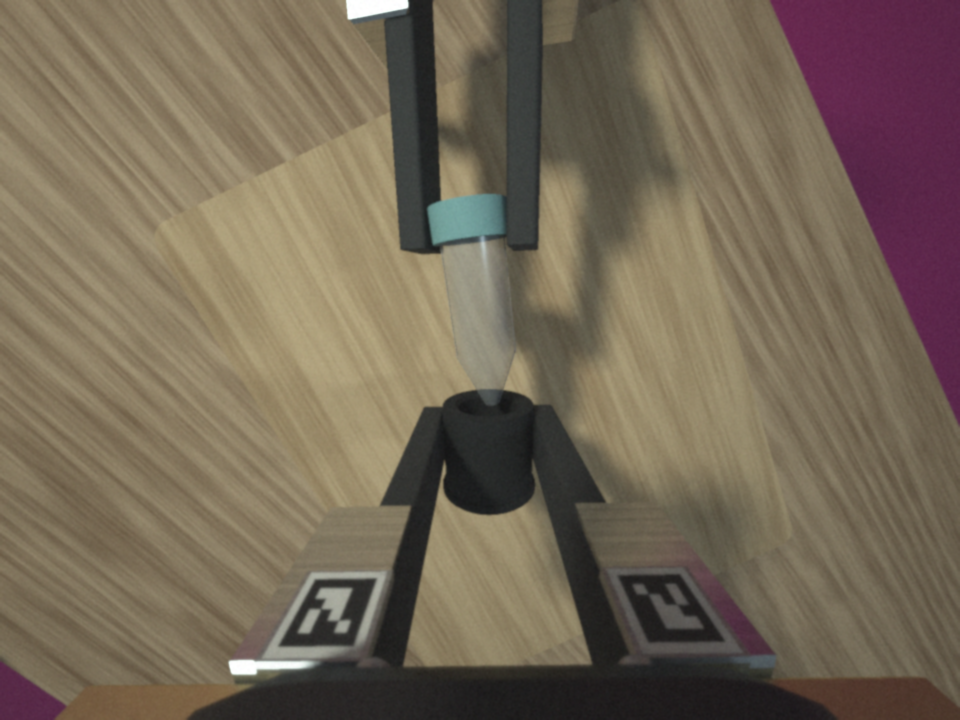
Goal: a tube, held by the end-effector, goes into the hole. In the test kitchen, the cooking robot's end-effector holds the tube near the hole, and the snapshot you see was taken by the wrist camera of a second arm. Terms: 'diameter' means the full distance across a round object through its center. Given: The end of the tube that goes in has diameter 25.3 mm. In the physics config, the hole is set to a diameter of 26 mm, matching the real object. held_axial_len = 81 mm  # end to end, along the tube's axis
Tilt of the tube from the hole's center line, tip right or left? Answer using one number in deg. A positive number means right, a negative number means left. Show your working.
Tip at [492, 402]
50 mm back along its center line: [478, 288]
If it were straight, that would be at [491, 287]
The difference has a component of 13.1 px left
At about 2.47 px/mm, that's 13.1 / 2.47 = 5.3 mm
Its back end leans asin(5.3 / 50) = 6° that way, so its tip points right
So: 6
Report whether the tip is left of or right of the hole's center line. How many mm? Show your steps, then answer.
Tip at [492, 402], hole at [487, 403]
Gap along the axis ≈ 0.5 mm
Pushed straight in, it lands at [492, 403]
Its miss has a component of 4.5 px right
Scale that way ≈ 2.25 px/mm
Offset = 4.5 / 2.25 = 2.0 mm
So: 2.0 mm right
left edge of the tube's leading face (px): [485, 403]
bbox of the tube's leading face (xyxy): [485, 399, 499, 405]
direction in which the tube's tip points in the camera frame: [0.13, 0.96, 0.27]
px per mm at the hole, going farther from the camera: 0.8
